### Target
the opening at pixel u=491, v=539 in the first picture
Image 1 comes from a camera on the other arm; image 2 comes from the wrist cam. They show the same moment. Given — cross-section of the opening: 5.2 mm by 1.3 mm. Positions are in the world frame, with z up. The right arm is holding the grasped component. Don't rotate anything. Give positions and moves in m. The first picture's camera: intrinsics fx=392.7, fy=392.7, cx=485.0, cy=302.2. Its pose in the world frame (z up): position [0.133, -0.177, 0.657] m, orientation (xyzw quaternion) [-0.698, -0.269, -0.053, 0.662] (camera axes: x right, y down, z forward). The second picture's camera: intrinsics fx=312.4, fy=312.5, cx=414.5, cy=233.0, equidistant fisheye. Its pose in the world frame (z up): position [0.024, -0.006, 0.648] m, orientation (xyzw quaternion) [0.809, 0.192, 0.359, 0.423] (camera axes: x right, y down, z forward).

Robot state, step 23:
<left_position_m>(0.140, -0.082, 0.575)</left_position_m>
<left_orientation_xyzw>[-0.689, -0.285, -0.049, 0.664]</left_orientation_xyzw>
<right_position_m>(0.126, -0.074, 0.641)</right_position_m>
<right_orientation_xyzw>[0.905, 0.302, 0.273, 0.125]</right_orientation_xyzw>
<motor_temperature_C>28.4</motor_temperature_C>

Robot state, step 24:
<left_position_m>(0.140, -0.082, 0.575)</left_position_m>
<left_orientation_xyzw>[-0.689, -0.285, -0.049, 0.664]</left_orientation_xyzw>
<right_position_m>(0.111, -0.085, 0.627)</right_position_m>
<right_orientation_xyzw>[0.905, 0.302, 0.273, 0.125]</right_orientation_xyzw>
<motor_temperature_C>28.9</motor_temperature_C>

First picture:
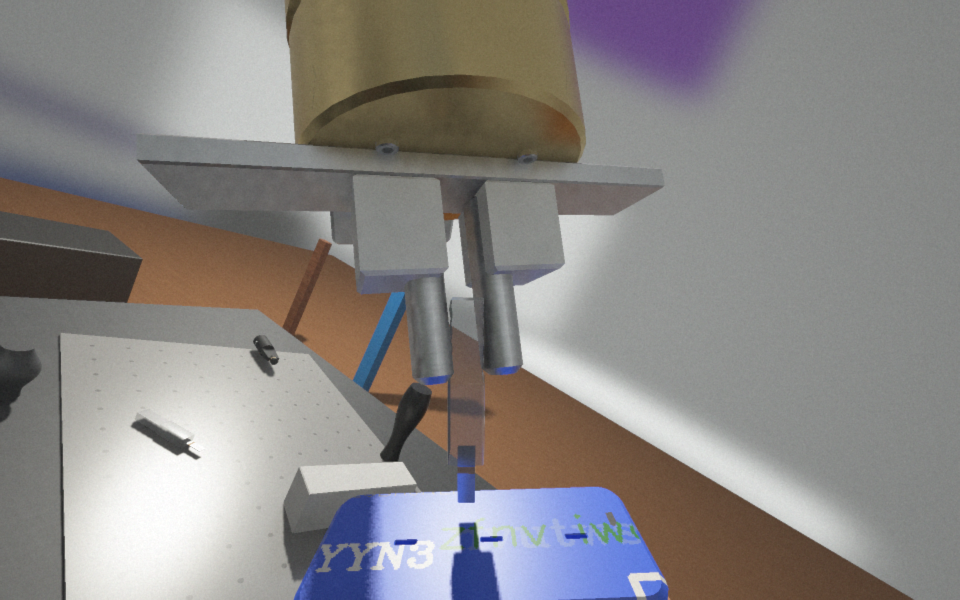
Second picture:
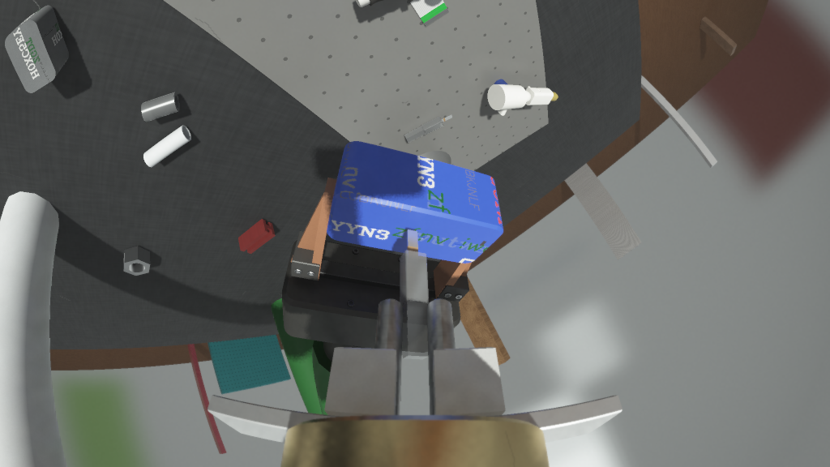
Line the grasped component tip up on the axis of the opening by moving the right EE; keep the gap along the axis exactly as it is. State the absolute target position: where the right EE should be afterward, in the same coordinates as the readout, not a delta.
(0.120, -0.091, 0.630)
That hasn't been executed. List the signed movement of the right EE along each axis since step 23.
(-0.015, -0.011, -0.014)
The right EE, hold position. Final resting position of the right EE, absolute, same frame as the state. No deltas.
(0.111, -0.085, 0.627)
